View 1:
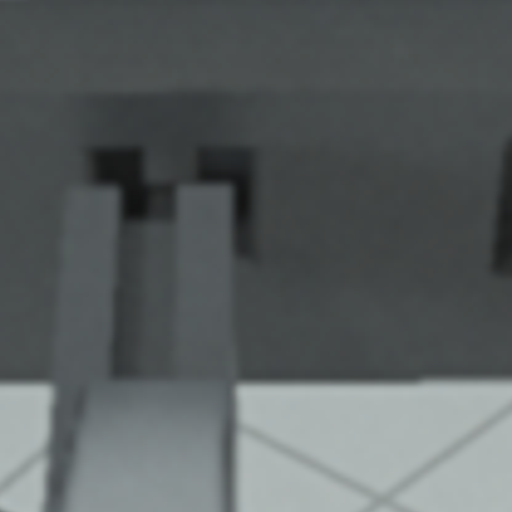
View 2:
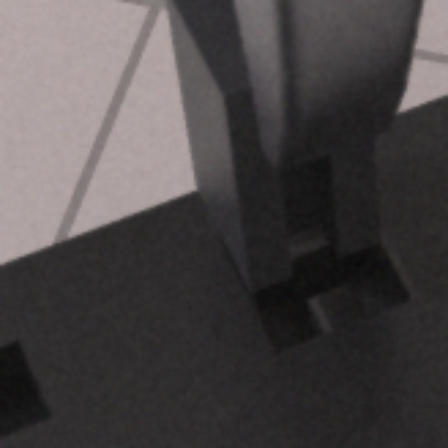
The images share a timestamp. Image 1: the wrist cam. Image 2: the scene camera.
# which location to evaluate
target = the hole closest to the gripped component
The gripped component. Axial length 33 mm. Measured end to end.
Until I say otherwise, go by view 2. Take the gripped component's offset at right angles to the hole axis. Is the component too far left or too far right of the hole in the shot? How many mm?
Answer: Left, 2 mm

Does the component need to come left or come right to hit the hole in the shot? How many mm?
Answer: Right, 2 mm

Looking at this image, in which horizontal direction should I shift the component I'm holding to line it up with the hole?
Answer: To the right.

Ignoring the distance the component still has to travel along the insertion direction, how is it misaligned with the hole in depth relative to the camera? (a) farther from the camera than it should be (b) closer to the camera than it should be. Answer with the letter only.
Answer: a
